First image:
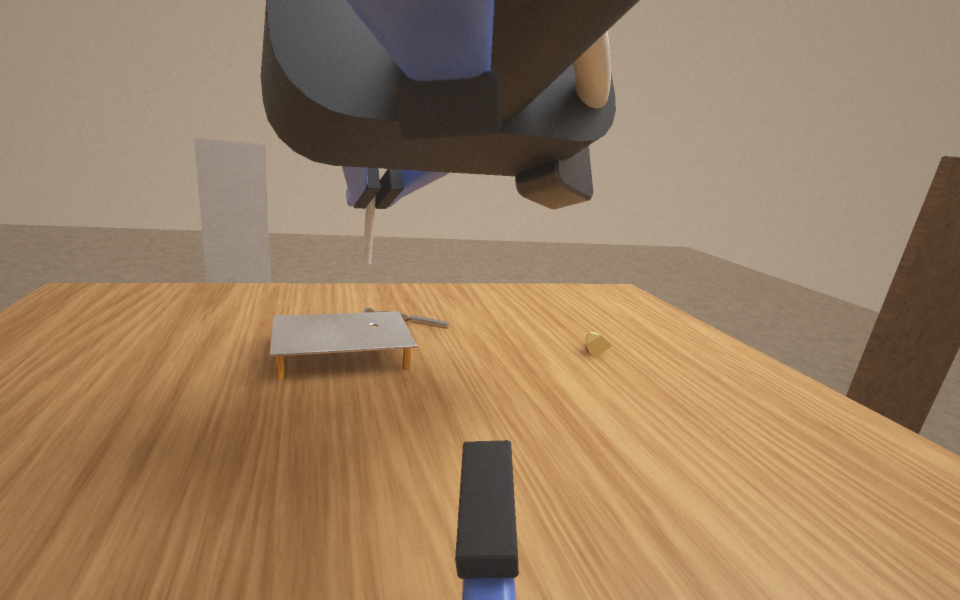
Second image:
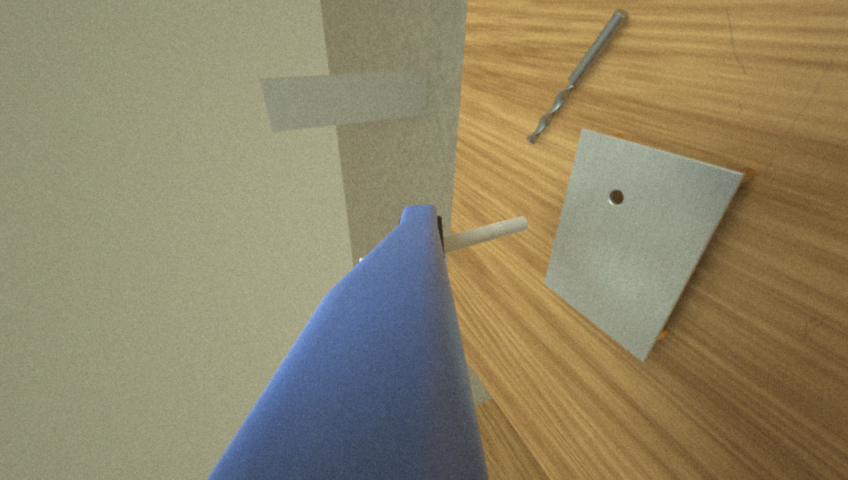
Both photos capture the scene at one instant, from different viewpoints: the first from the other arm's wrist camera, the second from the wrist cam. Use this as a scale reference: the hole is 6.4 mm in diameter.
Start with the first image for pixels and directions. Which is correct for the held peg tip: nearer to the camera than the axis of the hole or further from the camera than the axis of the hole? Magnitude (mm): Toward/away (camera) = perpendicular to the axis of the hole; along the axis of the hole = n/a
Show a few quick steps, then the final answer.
The first image: tip at (366, 263), hole at (373, 325)
The second image: tip at (522, 223), hole at (615, 197)
Let g be the gap along the axis, d the offset away from the first image's camera, and s the offset to the right in the first image
s ≈ -6.1 mm
In the first image it looks 42.4 mm out along the axis: 0.92 g + 0.39 d = 42.4
In the second image it looks -0.4 mm across the axis (down is positive): -0.72 d - 0.69 s = -0.4
Solving: g = 43.4 mm, d = 6.4 mm
=> Further, 6.4 mm

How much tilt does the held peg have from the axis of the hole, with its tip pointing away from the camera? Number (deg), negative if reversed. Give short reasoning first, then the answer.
If it were straight, the held peg would be seen about 74° from end-on
It's seen about 73° from end-on
Its tail end leans 74 - 73 = 1° nearer to the camera, so its tip points further from the camera
=> 1

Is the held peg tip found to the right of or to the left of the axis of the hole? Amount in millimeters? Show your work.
Tip at (366, 263), hole at (373, 325)
Gap along the axis ≈ 43.4 mm
Pushed straight in, it lands at (364, 321)
Its miss has a component of 8.9 px to the left
Scale that way ≈ 1.44 px/mm
Offset = 8.9 / 1.44 = 6.2 mm
=> Left, 6.2 mm

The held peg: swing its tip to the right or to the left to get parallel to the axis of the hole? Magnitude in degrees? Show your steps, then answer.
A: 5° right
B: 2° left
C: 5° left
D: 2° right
Tip at (366, 263)
30 mm back along its center line: (369, 220)
If it were straight, that would be at (367, 219)
The difference has a component of 1.9 px to the right
At about 1.55 px/mm, that's 1.9 / 1.55 = 1.2 mm
Its tail end leans asin(1.2 / 30) = 2° that way, so its tip points to the left
=> D
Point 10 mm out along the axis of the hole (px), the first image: (374, 312)
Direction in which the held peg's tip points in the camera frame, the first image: [-0.15, 0.93, 0.33]
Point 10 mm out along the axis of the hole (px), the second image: (599, 202)
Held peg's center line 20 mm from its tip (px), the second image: (482, 234)
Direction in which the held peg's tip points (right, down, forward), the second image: [0.87, -0.23, 0.43]
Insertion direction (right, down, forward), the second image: [0.89, -0.24, 0.39]
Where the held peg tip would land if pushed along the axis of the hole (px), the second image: (597, 201)

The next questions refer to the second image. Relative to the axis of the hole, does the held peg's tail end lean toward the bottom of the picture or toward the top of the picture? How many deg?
Up, 1°
